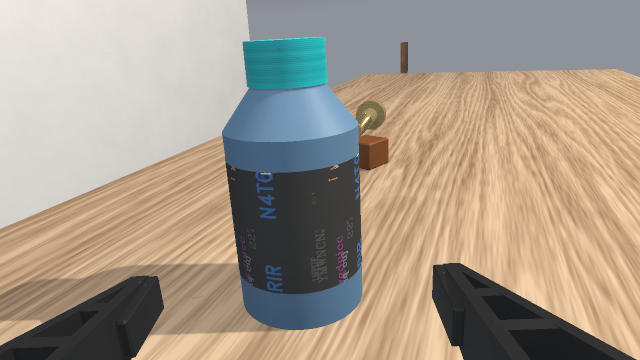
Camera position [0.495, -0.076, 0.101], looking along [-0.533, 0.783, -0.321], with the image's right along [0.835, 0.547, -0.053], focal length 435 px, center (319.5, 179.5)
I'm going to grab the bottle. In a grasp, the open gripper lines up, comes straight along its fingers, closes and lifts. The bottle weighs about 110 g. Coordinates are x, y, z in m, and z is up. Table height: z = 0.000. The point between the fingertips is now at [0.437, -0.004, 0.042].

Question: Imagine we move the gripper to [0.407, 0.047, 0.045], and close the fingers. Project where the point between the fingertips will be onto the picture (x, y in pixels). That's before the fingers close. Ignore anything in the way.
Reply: [311, 192]

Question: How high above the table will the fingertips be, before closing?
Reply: 0.045 m

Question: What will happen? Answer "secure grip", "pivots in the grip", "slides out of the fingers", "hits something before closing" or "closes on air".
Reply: secure grip
